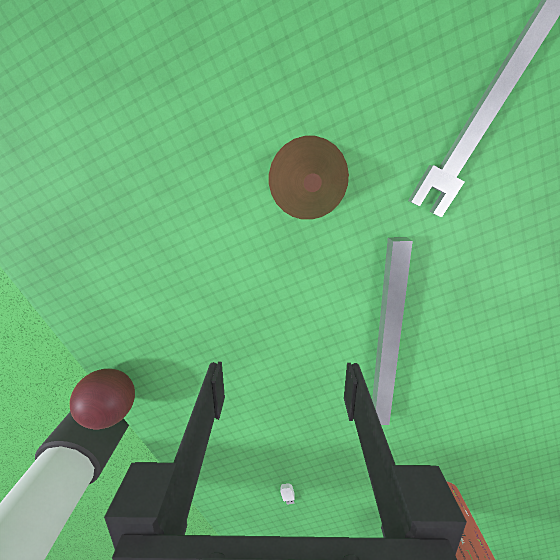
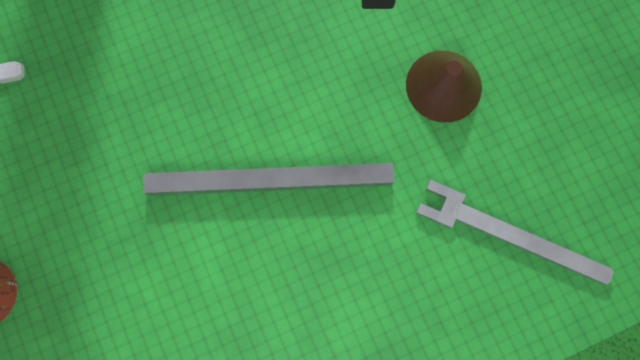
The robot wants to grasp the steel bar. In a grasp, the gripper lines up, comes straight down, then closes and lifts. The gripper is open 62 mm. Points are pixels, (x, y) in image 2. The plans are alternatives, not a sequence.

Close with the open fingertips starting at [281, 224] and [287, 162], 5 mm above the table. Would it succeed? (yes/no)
yes

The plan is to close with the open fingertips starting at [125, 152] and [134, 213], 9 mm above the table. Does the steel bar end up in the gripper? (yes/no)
no

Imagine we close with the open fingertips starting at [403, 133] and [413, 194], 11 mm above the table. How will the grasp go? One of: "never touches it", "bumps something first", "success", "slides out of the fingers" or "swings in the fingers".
never touches it

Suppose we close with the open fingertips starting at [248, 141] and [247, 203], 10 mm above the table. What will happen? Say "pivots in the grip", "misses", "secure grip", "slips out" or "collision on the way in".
secure grip

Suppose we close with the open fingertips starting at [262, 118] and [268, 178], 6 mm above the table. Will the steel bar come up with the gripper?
No

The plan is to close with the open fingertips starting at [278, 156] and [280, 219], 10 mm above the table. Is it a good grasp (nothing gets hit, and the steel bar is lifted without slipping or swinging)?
Yes.

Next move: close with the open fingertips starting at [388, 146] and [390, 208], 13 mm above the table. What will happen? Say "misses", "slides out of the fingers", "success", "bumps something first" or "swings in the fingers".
swings in the fingers

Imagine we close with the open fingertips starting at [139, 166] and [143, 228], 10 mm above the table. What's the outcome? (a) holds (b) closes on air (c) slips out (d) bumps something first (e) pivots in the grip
e
